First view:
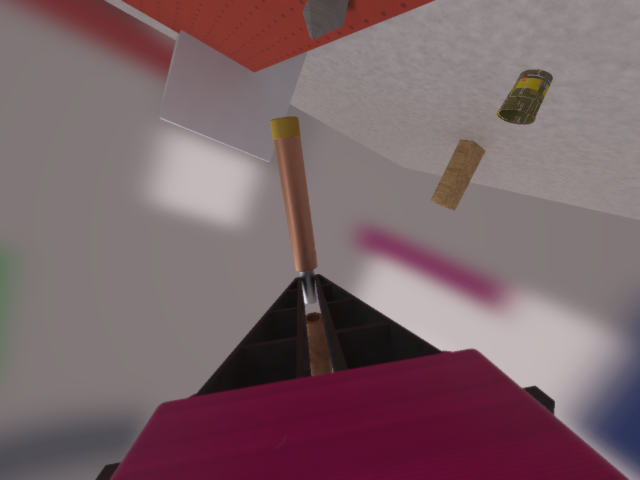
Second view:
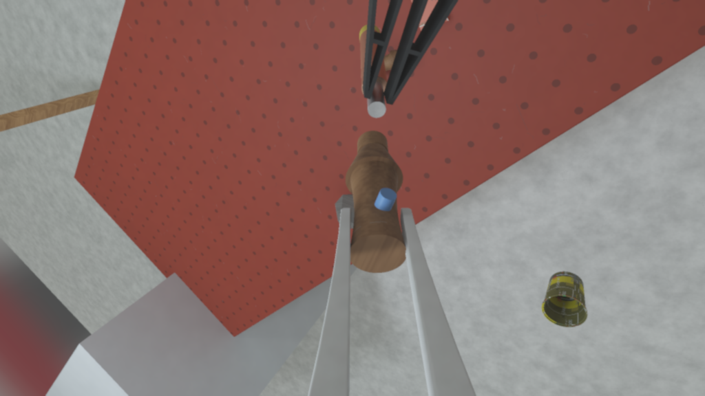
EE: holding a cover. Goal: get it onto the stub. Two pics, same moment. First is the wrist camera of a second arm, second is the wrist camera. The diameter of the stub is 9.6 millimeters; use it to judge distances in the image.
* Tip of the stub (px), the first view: (311,300)
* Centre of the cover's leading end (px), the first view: (313,317)
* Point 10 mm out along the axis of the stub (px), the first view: (313,313)
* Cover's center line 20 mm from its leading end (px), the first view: (316,340)
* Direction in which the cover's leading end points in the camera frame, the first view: [-0.11, -0.94, -0.32]
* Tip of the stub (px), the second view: (376,109)
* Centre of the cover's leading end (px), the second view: (372,143)
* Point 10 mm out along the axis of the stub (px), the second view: (377,119)
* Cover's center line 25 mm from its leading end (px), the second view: (373,173)
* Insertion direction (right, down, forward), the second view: [0.00, -0.66, 0.75]
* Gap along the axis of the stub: 19 mm
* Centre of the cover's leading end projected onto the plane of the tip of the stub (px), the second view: (371,123)
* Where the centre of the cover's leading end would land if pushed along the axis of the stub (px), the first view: (309,294)
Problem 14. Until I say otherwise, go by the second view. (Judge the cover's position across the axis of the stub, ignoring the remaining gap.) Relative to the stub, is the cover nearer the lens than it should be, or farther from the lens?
Farther
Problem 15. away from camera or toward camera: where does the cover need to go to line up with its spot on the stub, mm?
toward camera, 8 mm
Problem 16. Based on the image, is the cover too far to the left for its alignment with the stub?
Yes
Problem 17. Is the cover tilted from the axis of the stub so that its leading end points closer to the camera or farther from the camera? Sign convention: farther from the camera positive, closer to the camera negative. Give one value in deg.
0
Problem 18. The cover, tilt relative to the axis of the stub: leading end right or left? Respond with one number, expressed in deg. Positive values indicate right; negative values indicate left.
+1
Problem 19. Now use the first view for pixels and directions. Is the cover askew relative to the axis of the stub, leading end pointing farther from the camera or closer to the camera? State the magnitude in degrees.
0 degrees
